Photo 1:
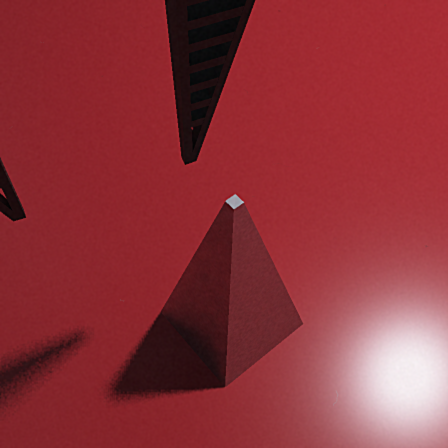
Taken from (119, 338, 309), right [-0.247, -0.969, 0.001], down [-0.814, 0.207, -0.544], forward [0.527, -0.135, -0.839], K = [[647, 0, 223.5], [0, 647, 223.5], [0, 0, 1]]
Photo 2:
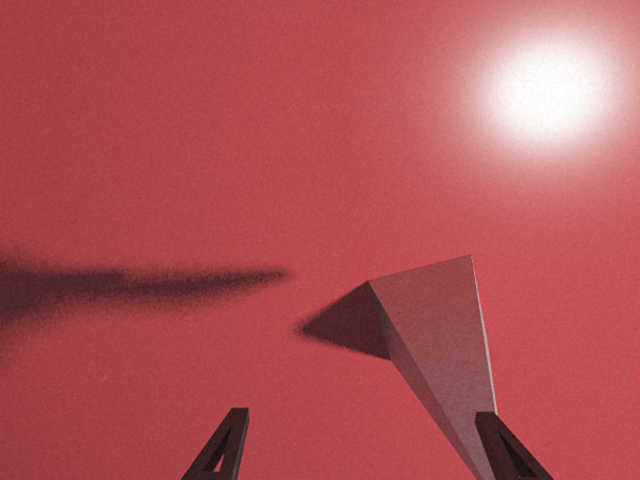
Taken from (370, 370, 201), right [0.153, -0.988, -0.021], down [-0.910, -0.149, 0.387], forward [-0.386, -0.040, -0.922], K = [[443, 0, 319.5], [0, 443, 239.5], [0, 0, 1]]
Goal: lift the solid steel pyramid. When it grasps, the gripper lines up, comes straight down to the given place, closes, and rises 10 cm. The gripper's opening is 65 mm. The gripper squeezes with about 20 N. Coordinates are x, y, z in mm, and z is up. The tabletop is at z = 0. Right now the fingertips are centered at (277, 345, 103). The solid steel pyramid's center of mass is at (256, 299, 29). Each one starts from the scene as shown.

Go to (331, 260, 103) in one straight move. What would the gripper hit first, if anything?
Nothing

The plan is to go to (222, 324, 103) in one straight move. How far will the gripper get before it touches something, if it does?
About 24 mm

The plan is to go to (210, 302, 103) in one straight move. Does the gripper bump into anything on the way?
Yes.

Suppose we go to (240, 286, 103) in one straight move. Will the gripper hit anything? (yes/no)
no
